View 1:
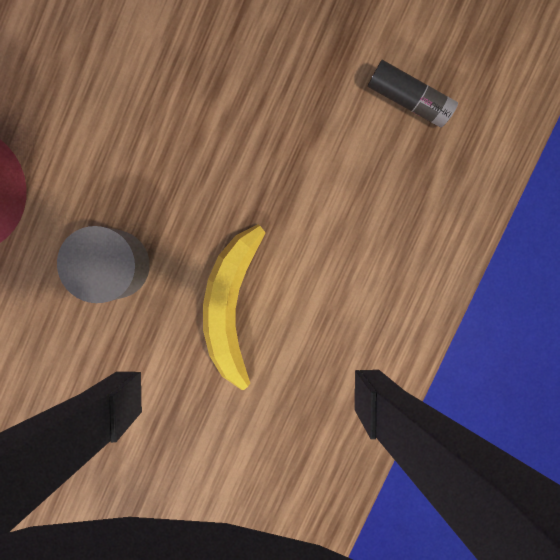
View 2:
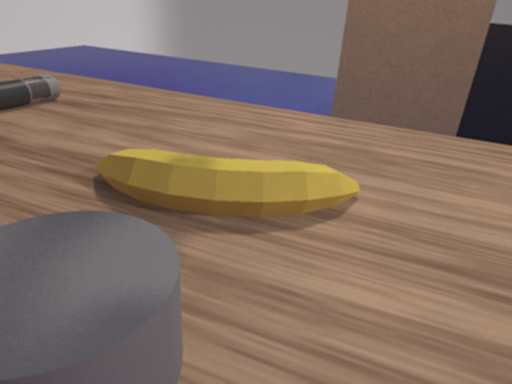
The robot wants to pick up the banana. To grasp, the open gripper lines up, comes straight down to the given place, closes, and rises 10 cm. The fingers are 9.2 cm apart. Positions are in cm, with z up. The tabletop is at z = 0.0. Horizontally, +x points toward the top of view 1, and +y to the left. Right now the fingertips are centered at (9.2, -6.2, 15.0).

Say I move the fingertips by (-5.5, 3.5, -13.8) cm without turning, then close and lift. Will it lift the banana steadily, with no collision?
No

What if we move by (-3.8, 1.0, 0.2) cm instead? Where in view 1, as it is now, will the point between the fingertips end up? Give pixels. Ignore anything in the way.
(226, 477)

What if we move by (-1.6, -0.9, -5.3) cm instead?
(270, 383)

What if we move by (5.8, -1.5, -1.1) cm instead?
(283, 256)

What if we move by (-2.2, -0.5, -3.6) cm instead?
(262, 405)

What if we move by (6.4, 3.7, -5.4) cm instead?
(189, 246)

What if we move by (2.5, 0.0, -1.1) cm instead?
(250, 328)

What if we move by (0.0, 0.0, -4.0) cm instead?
(253, 363)

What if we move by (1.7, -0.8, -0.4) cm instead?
(267, 348)
